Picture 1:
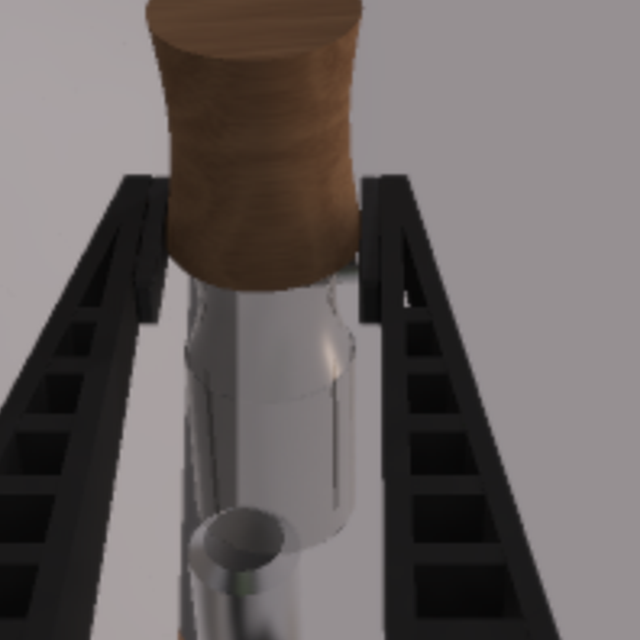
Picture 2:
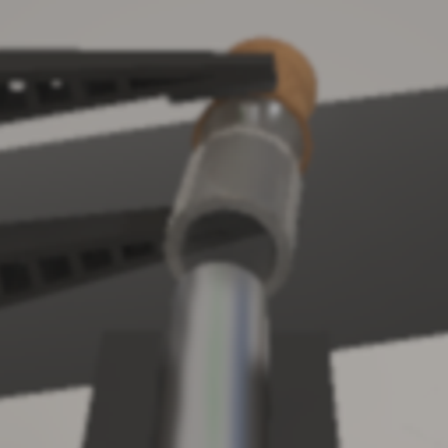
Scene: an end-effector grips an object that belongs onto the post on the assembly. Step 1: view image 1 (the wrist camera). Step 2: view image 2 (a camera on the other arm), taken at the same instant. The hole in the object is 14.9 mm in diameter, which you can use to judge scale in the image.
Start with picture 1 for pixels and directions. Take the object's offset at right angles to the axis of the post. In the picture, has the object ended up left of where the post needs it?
No
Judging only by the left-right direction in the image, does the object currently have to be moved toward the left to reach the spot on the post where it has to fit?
Yes
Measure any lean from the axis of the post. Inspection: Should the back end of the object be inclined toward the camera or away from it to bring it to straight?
The back end should be inclined 5° toward the camera.
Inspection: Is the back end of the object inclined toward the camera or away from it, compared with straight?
The back end is inclined 5° away from the camera.
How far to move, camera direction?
1 mm toward the camera.
